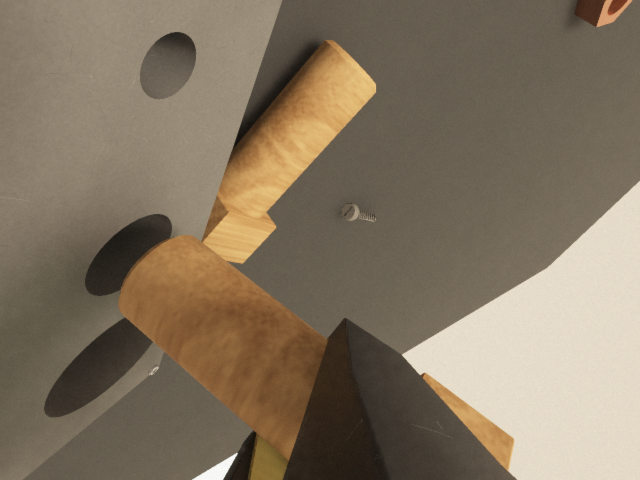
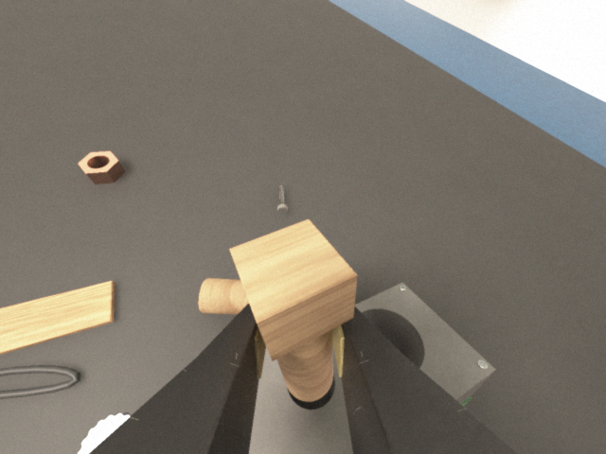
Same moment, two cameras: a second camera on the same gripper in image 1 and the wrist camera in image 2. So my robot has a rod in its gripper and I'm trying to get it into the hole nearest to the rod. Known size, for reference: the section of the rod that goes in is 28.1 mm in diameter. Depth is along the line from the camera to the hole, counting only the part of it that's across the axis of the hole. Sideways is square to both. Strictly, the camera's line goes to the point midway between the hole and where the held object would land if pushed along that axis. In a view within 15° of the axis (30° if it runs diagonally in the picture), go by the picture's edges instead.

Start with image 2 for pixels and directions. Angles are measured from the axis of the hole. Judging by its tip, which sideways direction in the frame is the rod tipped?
Right
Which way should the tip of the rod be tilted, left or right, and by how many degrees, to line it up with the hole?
Left, 3.1 degrees
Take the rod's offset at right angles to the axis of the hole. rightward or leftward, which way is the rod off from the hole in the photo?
leftward
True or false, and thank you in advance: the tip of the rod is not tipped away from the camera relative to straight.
False
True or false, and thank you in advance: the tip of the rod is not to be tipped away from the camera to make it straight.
True
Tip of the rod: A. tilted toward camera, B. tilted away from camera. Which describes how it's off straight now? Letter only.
B
